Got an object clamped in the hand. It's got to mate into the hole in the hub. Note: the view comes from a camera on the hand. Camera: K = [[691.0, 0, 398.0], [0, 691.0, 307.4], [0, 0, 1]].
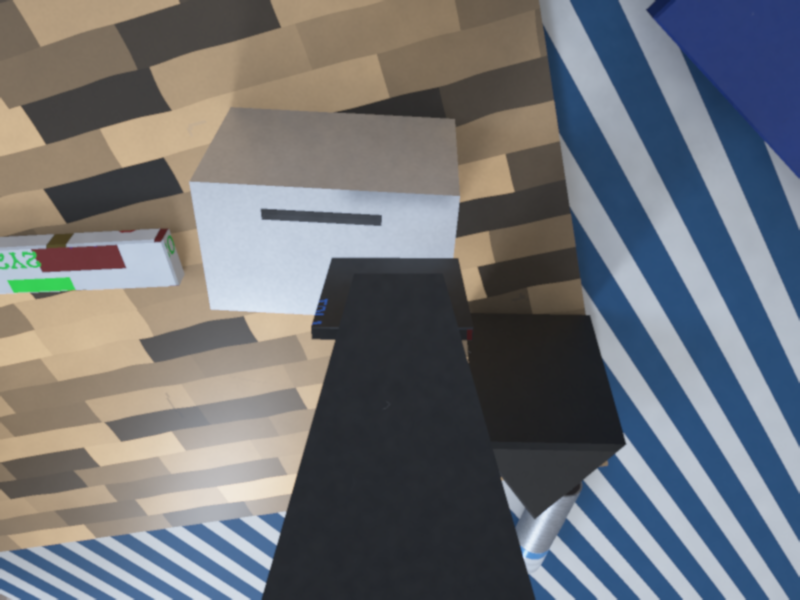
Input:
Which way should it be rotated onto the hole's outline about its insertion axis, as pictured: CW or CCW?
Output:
CW

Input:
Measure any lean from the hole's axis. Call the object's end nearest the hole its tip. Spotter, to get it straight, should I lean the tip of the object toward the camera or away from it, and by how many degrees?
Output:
Toward the camera, 16°

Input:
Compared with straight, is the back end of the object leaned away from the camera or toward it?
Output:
Toward the camera

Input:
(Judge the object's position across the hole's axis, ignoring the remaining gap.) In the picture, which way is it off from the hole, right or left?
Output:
right

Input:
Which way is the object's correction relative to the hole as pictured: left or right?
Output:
Left

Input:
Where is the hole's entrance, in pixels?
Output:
[321, 217]

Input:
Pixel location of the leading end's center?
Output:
[395, 262]

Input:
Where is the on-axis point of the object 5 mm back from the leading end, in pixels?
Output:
[394, 271]

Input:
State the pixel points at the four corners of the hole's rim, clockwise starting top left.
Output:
[260, 208], [381, 214], [381, 226], [261, 219]

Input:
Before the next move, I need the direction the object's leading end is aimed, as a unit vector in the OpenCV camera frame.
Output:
[0.01, -0.39, 0.92]

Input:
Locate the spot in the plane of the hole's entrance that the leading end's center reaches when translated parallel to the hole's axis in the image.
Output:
[397, 227]

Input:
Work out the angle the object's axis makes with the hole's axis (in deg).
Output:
16
